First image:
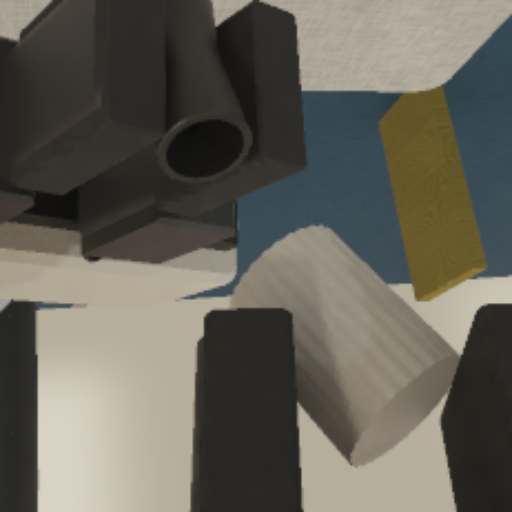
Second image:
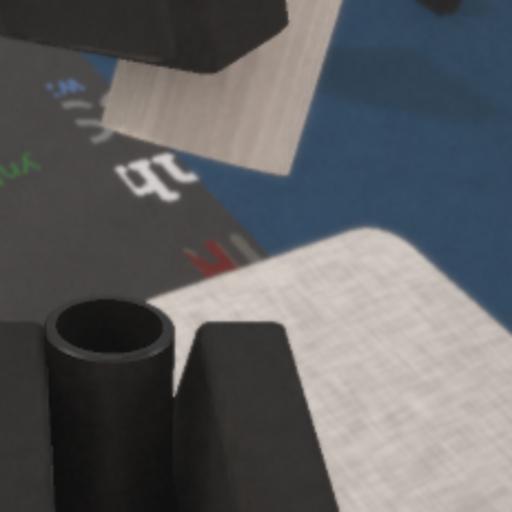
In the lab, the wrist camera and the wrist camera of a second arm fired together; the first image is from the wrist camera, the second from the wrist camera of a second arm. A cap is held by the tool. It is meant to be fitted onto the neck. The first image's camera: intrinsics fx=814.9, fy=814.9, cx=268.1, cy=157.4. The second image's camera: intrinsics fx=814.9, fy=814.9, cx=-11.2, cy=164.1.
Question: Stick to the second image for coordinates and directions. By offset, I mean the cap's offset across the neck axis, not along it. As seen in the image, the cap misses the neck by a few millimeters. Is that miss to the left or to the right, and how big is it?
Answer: To the right, 8 mm
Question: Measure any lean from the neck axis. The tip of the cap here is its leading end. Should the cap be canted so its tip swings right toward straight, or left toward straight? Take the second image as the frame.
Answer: Right
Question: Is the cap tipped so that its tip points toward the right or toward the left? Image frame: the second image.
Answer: Its tip points toward the left.
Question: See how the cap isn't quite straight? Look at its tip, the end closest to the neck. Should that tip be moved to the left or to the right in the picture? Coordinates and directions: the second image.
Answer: Right
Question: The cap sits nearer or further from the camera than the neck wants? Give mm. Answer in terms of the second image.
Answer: Nearer, 1 mm.
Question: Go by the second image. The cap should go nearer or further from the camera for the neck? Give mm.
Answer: Further, 1 mm.
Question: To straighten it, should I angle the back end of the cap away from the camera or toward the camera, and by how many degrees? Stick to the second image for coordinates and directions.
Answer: Toward the camera, 14 degrees
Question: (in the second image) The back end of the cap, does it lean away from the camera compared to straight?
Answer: Yes
